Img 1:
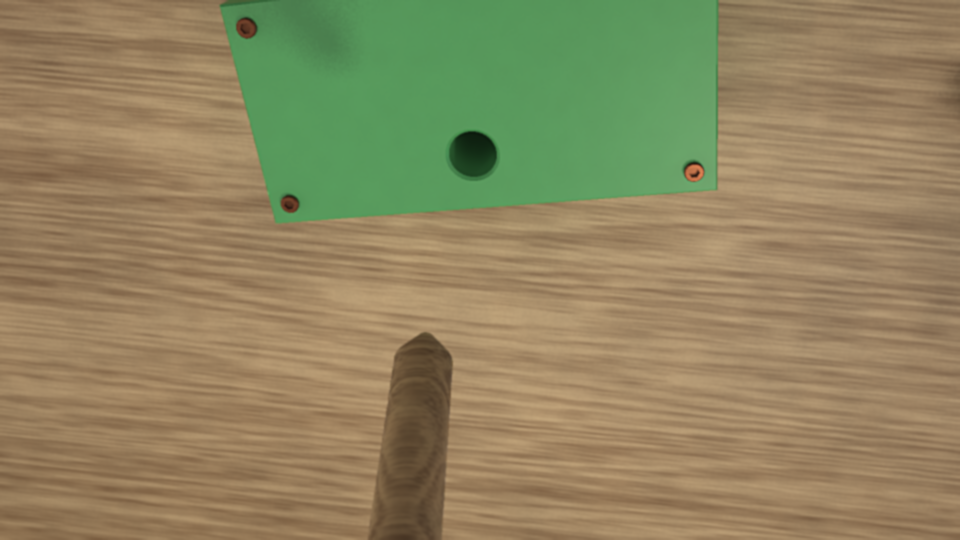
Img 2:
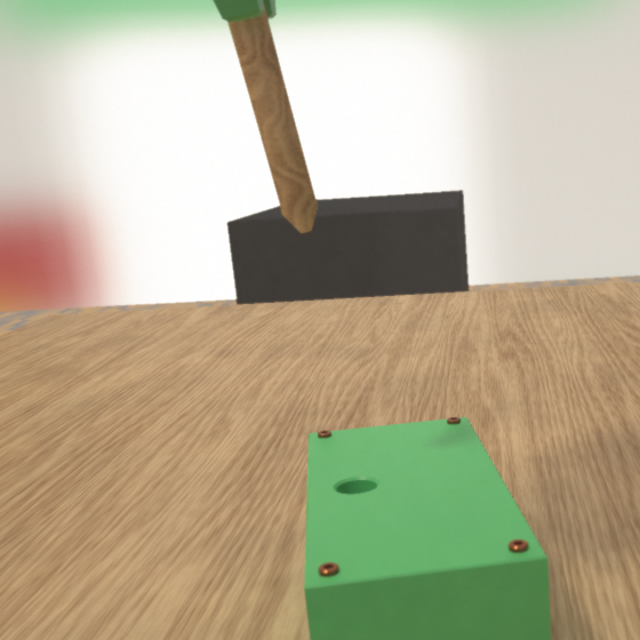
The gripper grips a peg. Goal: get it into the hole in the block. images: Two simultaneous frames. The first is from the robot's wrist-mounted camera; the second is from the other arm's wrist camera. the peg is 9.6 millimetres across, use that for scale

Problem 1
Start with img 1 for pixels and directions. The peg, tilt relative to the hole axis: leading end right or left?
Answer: Left
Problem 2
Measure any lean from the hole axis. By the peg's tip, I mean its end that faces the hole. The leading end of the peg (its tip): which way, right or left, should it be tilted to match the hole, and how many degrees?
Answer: Right, 7.0°
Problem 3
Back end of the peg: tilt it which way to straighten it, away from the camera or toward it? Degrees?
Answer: Toward the camera, 7.3°
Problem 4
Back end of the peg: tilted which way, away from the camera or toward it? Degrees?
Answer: Away from the camera, 7.3°
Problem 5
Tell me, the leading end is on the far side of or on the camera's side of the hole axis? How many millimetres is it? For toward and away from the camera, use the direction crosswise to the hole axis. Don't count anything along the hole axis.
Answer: 6 mm to the far side
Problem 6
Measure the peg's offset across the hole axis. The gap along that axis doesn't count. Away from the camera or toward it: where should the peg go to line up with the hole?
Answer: Toward it
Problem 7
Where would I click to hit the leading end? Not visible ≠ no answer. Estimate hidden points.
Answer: (425, 338)
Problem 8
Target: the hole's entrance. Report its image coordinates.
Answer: (472, 155)
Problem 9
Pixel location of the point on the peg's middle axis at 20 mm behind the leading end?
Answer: (416, 428)
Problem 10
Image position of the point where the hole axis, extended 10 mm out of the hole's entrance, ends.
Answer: (467, 170)
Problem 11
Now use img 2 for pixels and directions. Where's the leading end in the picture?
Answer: (306, 231)
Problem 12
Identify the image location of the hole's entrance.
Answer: (356, 485)
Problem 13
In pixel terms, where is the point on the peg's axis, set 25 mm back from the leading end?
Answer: (279, 134)
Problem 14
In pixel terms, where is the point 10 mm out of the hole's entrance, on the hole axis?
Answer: (353, 451)
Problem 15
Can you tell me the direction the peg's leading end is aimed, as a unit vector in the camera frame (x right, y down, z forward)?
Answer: [0.21, 0.92, 0.34]
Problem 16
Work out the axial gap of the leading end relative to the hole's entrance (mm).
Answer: 71
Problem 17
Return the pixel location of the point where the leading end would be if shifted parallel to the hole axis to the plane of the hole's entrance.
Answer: (332, 486)
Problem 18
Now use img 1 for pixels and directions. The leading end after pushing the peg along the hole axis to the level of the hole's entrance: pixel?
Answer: (472, 181)
